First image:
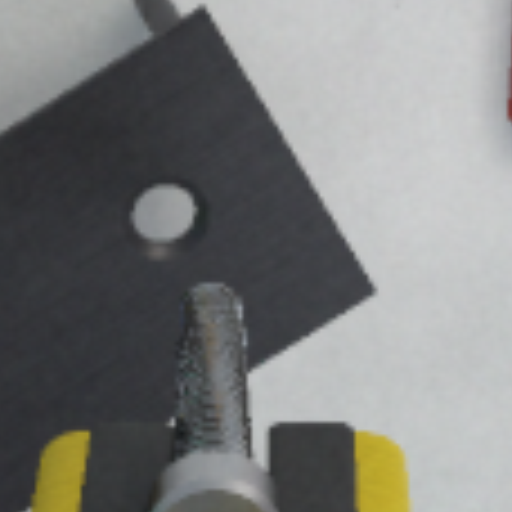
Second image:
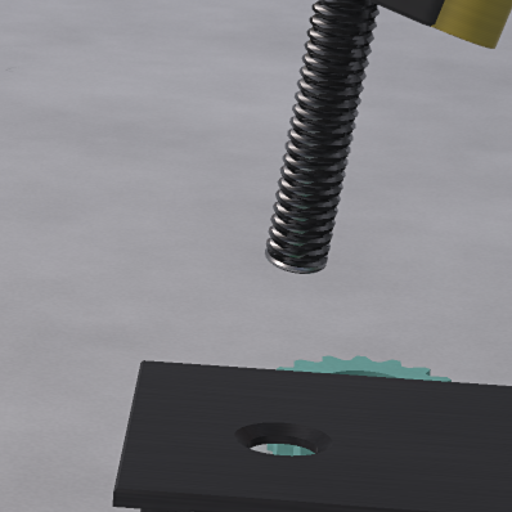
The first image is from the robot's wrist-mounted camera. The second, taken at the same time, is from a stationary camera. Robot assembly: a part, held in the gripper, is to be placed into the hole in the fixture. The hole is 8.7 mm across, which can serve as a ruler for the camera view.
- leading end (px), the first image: (211,310)
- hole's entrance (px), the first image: (166,218)
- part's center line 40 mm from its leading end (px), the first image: (213,462)
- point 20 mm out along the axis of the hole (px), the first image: (193,281)
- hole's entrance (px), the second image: (283,438)
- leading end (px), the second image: (295,260)
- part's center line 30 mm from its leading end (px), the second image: (340,34)
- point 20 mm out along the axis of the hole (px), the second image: (293,282)
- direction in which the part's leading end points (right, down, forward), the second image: [-0.14, 0.91, 0.40]
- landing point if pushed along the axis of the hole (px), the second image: (284,428)
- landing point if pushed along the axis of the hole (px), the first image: (180,240)
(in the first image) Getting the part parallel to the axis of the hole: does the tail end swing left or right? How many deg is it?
right, 8°
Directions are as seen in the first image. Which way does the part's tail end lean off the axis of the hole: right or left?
left
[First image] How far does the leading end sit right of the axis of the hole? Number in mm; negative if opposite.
0.6
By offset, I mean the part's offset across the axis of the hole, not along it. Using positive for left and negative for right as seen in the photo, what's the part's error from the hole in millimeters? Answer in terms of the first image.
-0.6 mm
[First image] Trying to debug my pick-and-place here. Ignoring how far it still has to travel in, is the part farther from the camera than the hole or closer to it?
Farther
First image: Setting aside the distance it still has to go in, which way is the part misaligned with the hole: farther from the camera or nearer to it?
Farther
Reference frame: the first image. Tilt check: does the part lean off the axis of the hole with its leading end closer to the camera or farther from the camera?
farther
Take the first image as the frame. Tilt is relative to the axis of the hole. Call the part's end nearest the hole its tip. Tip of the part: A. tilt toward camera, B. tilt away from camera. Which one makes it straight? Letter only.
A
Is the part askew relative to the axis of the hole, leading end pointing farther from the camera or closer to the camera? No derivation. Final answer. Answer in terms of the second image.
farther
